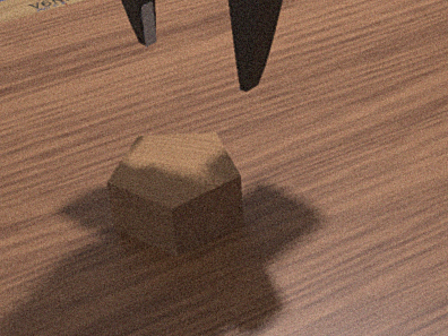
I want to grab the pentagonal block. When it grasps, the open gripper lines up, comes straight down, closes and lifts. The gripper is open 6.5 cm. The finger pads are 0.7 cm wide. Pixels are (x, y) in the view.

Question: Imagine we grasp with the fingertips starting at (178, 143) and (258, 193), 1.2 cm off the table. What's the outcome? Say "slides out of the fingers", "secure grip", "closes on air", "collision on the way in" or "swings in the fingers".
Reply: slides out of the fingers
